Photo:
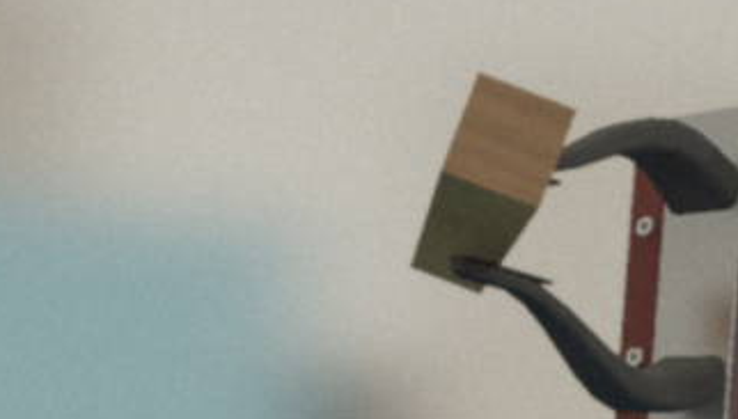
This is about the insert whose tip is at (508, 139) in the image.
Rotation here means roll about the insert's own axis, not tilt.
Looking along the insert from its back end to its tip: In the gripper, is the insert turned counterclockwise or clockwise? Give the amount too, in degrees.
Counterclockwise, 16 deg

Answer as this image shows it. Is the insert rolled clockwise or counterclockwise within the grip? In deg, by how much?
Clockwise, 16 deg

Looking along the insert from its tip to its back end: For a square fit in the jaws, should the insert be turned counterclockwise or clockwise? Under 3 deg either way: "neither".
Counterclockwise

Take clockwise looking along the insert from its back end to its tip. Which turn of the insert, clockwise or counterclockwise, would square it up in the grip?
Clockwise
